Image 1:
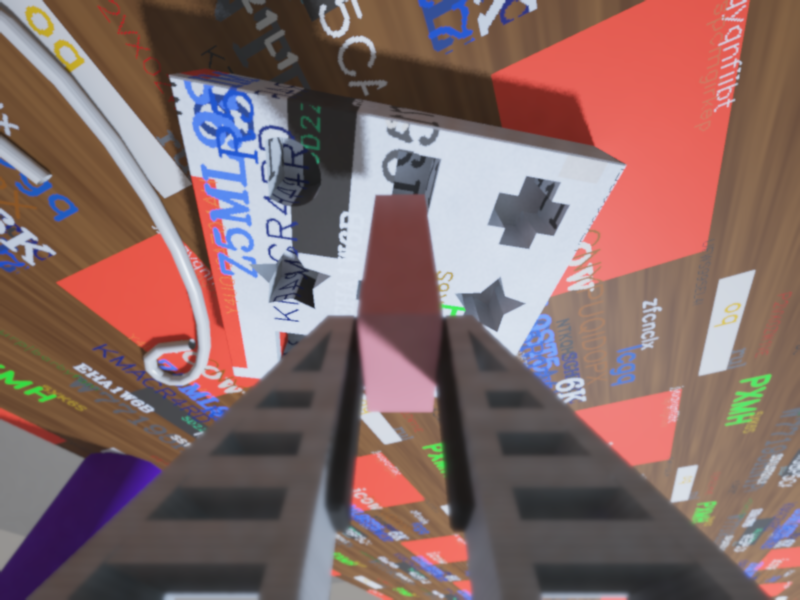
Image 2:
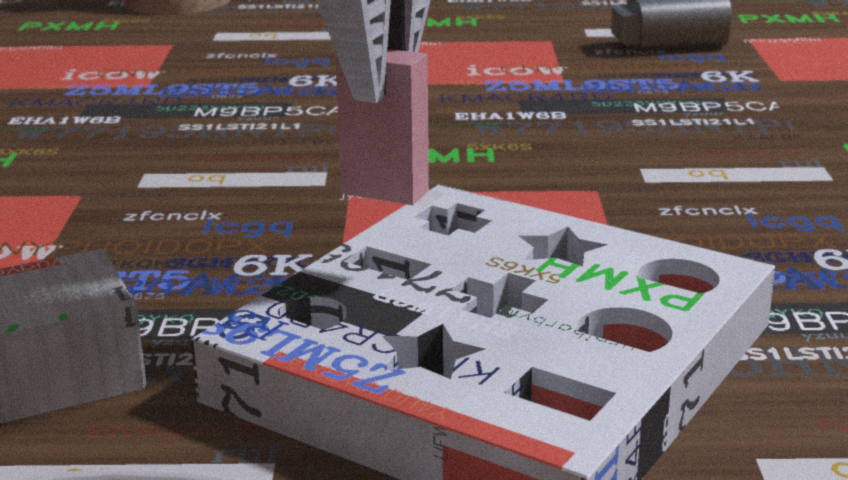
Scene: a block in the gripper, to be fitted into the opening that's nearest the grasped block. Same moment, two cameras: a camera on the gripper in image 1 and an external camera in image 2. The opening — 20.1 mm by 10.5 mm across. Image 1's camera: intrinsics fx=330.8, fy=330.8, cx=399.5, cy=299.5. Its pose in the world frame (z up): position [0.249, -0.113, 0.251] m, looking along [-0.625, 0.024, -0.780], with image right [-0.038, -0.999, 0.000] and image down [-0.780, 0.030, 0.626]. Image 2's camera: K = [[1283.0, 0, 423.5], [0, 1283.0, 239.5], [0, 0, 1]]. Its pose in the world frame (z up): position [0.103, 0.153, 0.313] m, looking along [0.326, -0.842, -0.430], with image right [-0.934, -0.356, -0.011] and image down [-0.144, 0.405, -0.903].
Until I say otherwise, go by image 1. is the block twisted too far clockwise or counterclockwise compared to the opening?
counterclockwise
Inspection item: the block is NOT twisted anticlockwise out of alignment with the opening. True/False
False
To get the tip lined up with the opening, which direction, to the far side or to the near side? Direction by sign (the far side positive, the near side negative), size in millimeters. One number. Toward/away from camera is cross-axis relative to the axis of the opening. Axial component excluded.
-1.2
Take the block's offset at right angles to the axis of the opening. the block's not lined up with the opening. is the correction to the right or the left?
to the right
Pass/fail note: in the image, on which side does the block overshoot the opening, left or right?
Left
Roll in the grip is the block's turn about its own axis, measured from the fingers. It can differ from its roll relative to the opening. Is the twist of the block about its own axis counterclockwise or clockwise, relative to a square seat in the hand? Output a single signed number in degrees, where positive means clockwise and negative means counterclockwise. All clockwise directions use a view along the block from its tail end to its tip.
0
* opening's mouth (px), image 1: [412, 195]
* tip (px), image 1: [400, 239]
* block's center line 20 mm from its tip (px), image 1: [400, 298]
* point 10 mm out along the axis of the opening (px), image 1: [413, 211]
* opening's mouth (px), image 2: [387, 262]
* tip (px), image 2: [385, 192]
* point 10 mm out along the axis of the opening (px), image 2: [386, 226]
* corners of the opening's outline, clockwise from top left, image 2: [343, 261], [366, 246], [431, 264], [409, 280]
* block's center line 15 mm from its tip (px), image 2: [383, 135]
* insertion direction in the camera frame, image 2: [0.01, 0.90, 0.43]
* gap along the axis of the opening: 20.8 mm
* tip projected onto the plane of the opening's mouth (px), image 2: [387, 268]
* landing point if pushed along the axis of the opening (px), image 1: [400, 200]
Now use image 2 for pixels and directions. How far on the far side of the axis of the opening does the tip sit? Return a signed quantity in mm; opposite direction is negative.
-3.4
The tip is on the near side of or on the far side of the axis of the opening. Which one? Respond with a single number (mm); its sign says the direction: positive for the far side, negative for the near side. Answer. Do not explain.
-3.4
